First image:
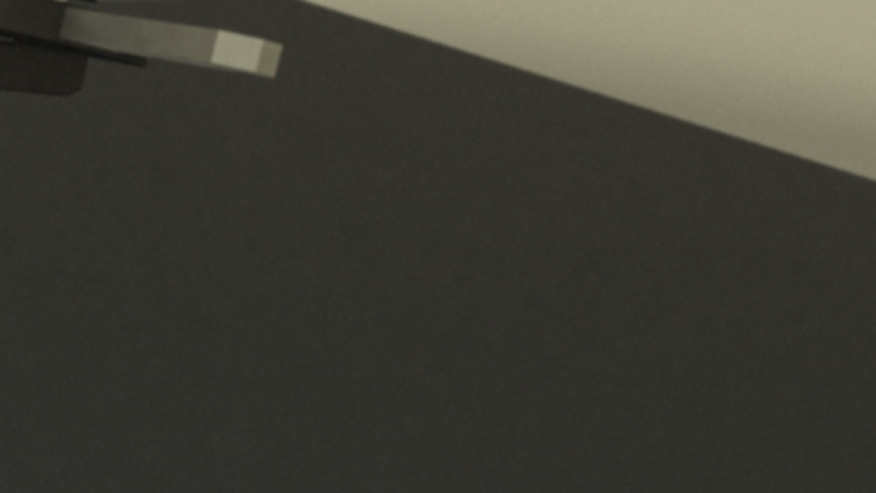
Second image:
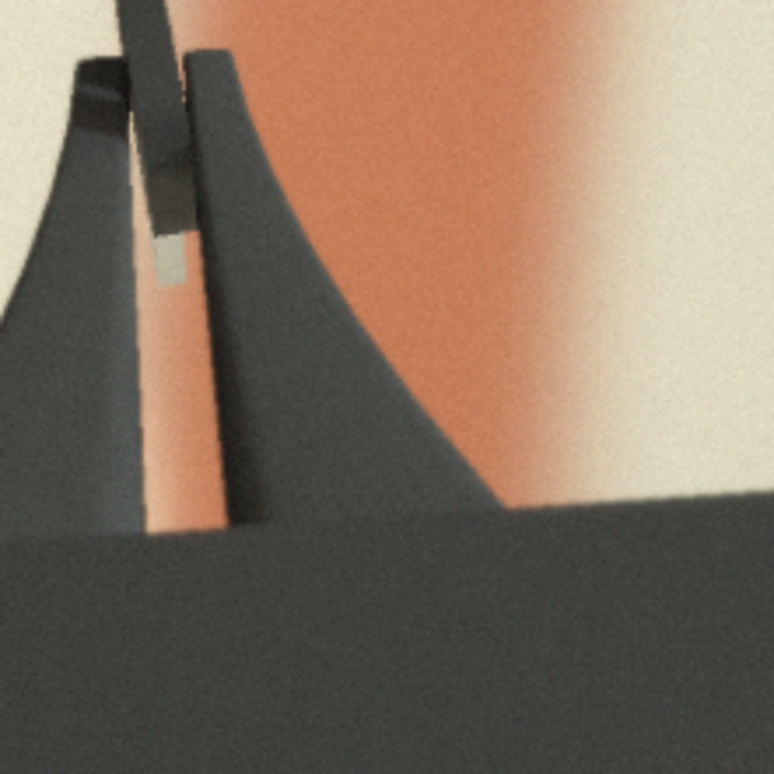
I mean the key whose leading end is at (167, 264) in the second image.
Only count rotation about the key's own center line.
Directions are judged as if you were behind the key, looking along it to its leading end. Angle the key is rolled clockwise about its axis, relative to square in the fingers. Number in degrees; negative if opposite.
-6
